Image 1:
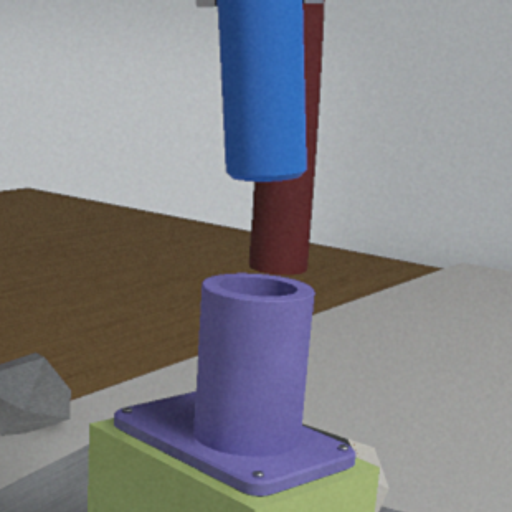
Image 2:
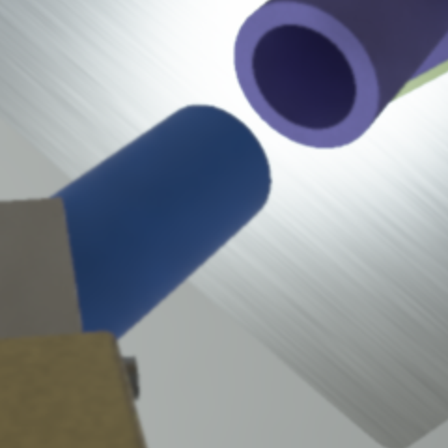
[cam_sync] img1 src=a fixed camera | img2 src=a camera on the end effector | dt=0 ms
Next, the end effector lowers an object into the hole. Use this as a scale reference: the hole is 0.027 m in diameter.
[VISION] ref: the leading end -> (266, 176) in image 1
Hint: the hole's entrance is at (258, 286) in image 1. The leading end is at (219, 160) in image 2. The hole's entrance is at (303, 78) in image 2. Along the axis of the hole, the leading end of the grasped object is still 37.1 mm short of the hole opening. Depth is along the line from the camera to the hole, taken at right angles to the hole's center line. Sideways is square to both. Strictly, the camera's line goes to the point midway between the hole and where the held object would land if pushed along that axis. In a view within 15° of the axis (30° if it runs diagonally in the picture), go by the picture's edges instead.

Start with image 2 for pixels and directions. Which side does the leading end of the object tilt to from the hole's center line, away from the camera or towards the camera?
Away
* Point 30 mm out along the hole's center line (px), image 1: (265, 198)
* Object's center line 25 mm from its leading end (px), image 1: (263, 98)
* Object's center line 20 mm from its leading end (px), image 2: (163, 204)
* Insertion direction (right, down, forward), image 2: [0.61, -0.46, 0.64]
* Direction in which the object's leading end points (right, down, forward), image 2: [0.62, -0.37, 0.70]
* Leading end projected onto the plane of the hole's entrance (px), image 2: (303, 77)
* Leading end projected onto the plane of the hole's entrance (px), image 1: (258, 286)
